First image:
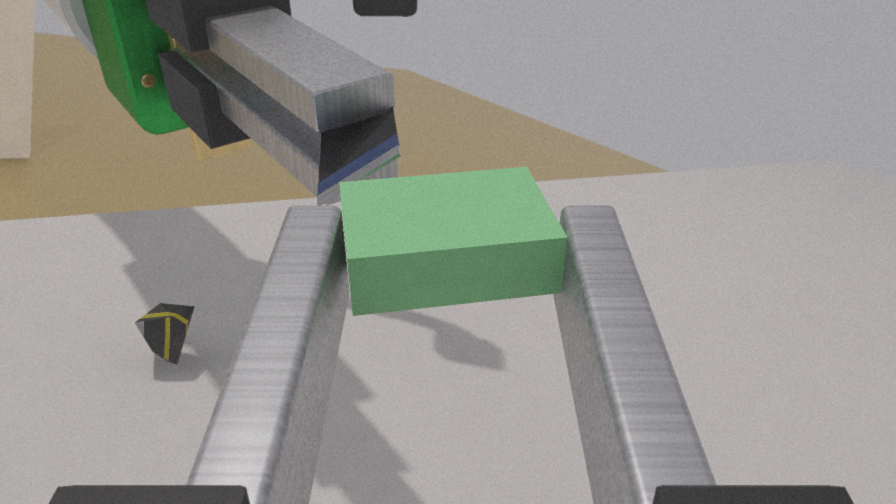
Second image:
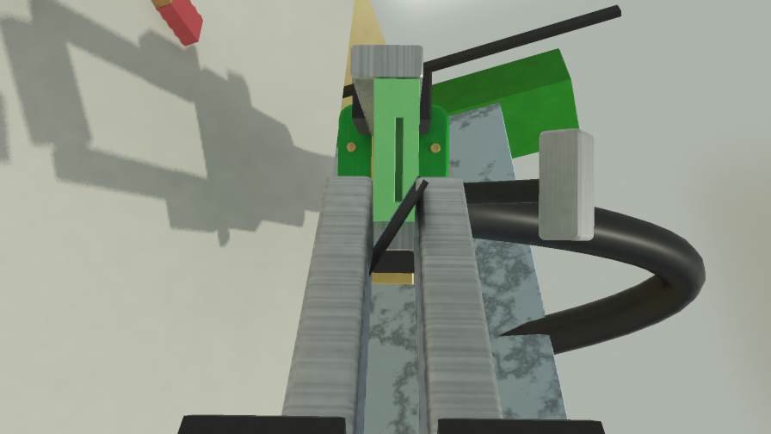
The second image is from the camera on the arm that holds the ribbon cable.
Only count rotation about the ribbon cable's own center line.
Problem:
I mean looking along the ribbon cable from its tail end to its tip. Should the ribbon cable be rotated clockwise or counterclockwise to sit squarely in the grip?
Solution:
Counterclockwise

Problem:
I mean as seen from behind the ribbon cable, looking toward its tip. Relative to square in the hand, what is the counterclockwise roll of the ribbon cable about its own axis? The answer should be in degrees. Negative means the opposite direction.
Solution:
-31.7

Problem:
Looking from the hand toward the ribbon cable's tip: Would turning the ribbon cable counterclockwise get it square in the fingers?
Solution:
Yes
